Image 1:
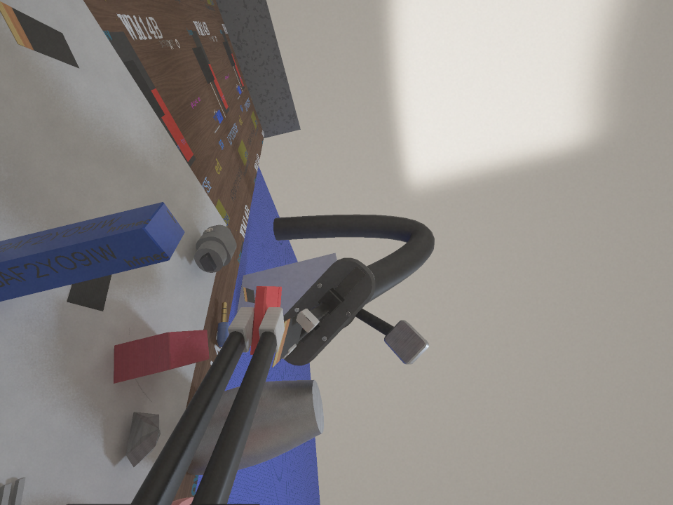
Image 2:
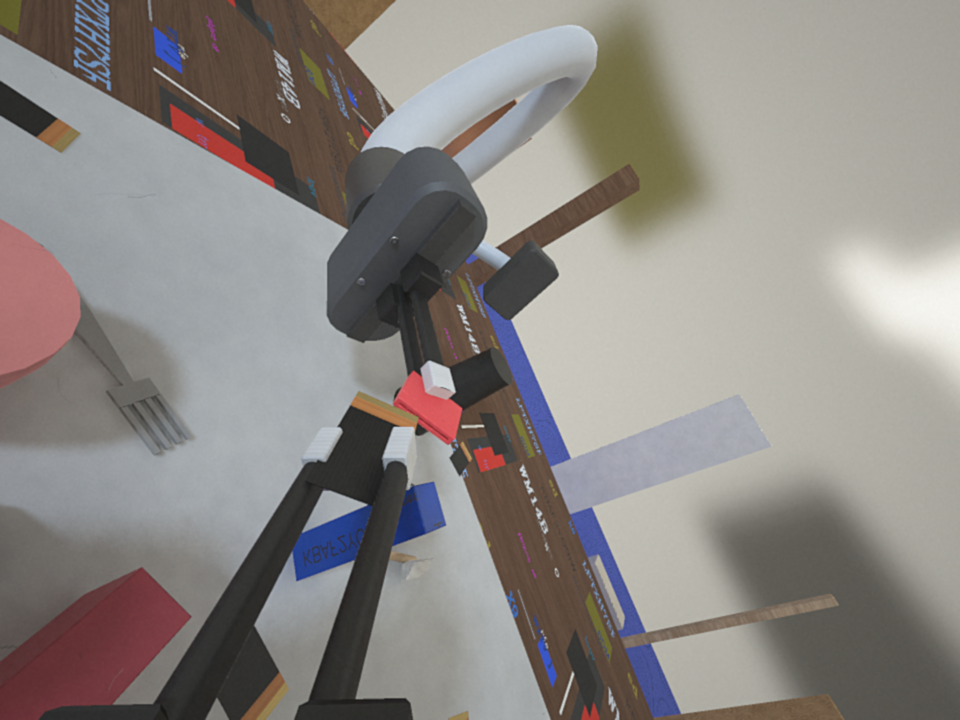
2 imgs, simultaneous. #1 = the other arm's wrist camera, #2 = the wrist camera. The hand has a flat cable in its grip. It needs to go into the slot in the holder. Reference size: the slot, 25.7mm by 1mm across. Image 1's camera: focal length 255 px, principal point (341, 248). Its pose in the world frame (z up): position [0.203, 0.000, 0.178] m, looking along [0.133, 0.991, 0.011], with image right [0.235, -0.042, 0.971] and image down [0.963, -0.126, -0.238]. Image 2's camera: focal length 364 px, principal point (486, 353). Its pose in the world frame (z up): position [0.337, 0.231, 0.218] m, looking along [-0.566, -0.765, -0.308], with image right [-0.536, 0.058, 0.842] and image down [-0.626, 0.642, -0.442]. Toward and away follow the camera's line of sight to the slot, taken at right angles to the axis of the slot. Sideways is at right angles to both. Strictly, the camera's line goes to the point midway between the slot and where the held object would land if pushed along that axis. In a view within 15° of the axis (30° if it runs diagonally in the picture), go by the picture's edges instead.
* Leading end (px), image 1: (278, 344)
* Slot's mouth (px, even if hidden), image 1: (275, 314)
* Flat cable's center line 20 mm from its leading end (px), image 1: (290, 335)
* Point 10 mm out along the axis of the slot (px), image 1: (280, 312)
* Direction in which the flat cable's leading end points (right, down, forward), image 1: [-0.13, -0.09, -0.99]
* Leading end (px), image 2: (388, 404)
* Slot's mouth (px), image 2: (424, 422)
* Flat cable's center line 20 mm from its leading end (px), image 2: (375, 436)
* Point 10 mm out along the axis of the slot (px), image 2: (418, 437)
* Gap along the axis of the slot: 5.8 mm
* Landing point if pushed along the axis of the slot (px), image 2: (393, 396)
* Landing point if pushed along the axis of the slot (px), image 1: (274, 347)
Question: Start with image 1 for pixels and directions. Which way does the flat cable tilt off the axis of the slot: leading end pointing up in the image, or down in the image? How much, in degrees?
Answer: 1° down
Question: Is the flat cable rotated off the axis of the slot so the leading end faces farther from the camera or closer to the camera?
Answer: Farther
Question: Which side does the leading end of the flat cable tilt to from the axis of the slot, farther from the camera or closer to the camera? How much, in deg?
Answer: 5° farther
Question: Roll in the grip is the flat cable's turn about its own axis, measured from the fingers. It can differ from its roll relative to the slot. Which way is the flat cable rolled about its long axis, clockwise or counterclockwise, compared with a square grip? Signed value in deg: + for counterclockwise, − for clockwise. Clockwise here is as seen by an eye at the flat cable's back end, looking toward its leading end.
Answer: -29
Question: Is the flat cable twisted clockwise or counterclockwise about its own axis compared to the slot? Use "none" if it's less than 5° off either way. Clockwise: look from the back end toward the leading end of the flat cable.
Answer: Counterclockwise
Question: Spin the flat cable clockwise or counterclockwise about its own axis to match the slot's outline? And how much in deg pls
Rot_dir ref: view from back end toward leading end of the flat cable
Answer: 12° clockwise
